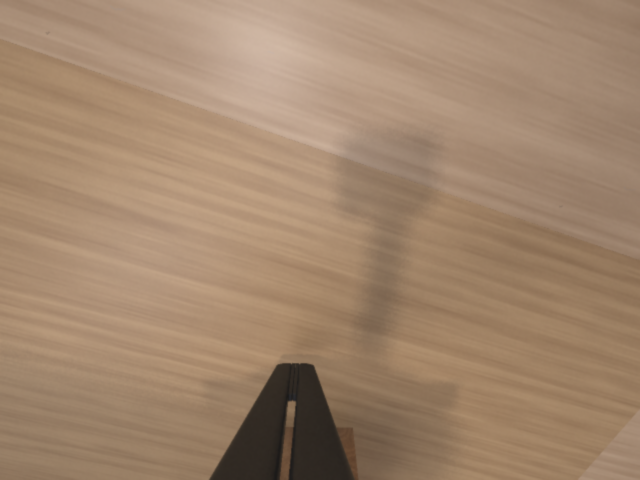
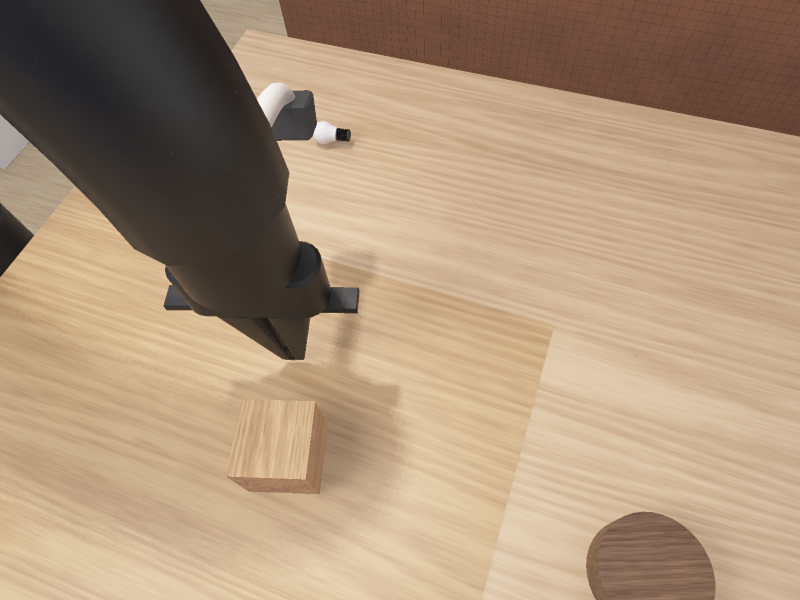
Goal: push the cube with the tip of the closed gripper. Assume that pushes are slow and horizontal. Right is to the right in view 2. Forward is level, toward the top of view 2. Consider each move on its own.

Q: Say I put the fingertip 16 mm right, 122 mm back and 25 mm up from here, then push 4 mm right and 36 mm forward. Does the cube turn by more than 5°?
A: Yes.

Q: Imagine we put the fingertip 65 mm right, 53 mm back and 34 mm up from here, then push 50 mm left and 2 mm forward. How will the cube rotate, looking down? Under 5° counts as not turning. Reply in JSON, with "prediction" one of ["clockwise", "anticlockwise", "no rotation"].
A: {"prediction": "anticlockwise"}

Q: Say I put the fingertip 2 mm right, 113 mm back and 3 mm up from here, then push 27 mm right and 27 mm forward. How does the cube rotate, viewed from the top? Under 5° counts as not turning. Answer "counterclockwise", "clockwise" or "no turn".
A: counterclockwise

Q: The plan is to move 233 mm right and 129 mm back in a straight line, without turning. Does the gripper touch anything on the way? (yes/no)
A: yes

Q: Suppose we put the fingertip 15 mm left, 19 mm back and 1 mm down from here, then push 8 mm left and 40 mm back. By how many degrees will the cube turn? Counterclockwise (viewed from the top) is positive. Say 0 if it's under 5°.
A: 18

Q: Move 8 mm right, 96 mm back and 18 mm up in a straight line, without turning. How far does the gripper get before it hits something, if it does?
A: About 43 mm

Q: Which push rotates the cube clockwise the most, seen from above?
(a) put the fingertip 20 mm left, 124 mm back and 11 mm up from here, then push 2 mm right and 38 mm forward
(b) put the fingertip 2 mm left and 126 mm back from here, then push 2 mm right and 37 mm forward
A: (a)
